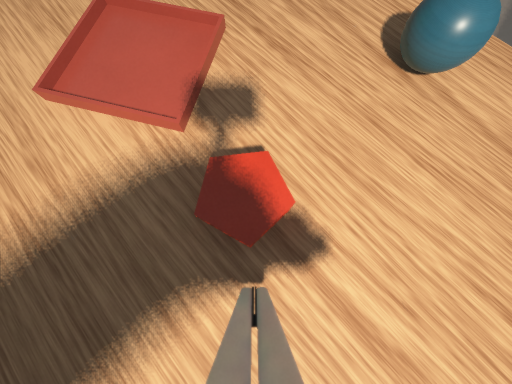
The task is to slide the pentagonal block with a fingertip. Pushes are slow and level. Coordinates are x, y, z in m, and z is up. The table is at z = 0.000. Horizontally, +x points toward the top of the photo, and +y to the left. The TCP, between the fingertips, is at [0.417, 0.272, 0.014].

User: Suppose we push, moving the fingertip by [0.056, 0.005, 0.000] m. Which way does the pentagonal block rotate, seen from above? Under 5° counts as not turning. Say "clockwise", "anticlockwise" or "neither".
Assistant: neither

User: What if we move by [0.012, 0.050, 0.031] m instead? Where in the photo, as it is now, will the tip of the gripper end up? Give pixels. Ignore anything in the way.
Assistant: [165, 277]

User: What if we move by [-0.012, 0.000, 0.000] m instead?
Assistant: [254, 311]

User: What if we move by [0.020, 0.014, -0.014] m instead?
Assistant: [236, 260]
